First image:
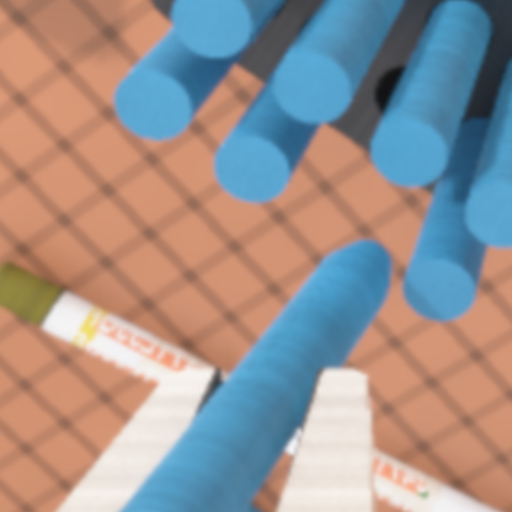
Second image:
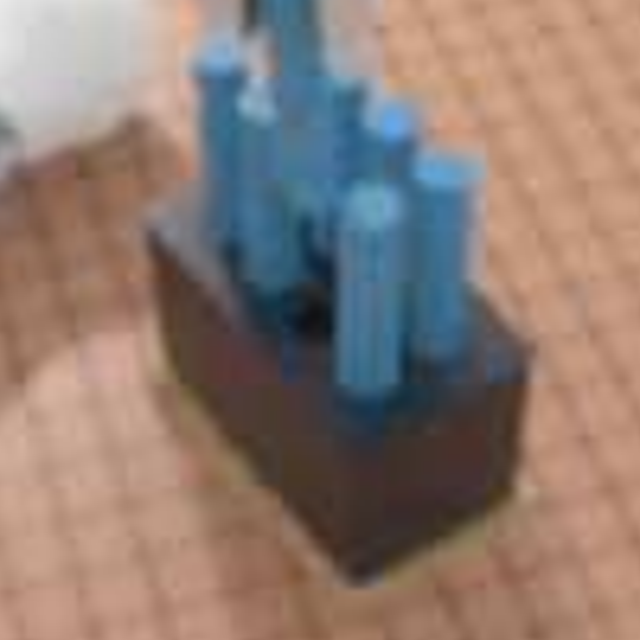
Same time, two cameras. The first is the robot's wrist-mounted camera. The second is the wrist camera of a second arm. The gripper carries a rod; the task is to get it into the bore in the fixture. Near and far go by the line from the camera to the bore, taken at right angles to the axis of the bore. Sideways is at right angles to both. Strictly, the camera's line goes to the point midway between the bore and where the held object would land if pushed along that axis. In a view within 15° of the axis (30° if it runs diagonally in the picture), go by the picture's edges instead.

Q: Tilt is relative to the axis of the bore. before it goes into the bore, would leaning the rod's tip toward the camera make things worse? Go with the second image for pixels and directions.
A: yes
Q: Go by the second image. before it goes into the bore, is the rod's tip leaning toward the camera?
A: yes
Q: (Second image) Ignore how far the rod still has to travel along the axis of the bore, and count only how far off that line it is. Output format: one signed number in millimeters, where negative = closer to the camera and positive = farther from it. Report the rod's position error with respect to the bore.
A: -7.0
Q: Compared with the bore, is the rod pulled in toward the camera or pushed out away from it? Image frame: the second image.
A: Pulled in
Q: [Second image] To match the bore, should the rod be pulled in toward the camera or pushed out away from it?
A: Pushed out
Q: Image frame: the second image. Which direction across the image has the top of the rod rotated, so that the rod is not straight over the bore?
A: Left
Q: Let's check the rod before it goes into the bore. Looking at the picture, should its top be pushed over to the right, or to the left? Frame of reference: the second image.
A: Right
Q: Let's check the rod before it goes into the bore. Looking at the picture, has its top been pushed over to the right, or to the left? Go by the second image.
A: Left
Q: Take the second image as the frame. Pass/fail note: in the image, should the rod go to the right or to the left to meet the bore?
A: To the right
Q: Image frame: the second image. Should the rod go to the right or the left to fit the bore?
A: It should go to the right.
